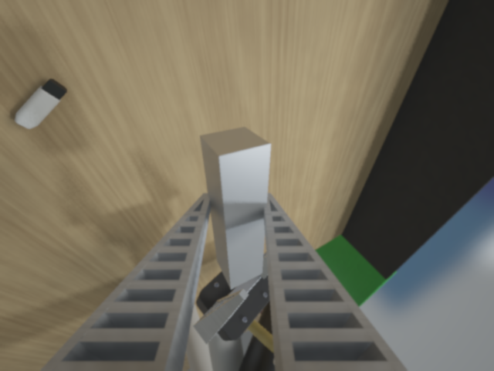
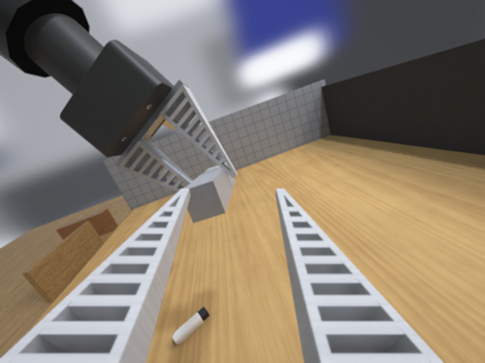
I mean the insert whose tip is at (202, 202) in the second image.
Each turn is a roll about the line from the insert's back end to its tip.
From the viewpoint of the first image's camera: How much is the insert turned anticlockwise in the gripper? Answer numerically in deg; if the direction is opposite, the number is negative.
28.4
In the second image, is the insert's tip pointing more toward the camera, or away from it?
toward
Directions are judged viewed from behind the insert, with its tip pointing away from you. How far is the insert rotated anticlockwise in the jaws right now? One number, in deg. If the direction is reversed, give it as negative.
28.4
